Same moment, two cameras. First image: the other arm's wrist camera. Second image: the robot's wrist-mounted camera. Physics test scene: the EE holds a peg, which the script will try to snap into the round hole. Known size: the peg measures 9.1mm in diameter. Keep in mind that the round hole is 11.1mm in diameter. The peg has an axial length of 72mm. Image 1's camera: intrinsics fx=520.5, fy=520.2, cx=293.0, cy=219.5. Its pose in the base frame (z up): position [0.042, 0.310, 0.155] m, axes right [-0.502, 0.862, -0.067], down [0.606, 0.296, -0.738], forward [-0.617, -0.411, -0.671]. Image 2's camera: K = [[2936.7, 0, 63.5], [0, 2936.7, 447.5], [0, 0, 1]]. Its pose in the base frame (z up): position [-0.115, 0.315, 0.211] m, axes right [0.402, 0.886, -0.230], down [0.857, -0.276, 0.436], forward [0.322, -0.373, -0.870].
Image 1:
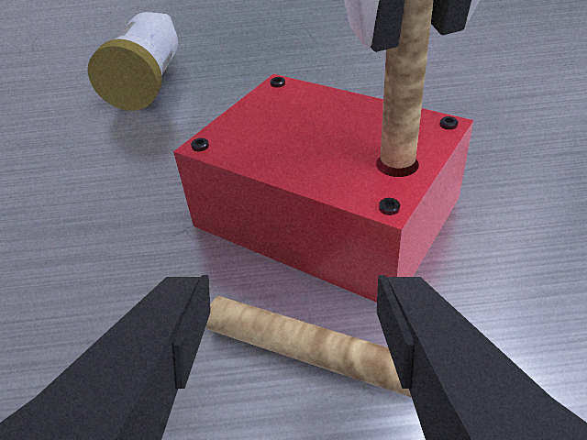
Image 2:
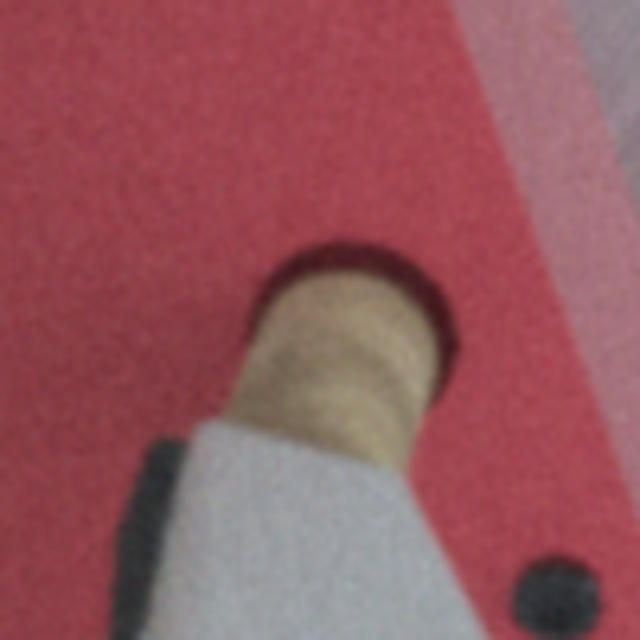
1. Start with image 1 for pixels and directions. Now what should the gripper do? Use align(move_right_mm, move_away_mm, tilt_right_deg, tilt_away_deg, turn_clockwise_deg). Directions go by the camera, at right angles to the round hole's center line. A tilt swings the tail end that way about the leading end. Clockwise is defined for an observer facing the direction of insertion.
align(0.0, 0.0, 0, 0, 0)
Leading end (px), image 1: (397, 157)
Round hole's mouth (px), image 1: (397, 164)
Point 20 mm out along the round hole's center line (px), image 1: (402, 95)
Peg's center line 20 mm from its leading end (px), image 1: (403, 87)
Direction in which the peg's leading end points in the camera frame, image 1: [0.07, 0.74, 0.67]
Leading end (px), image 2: (346, 355)
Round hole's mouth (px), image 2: (352, 339)
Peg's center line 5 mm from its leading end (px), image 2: (331, 396)
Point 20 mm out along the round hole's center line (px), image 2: (289, 515)
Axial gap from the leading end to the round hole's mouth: 2 mm
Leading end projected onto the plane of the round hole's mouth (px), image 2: (352, 339)
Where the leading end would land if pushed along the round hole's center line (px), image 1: (397, 164)
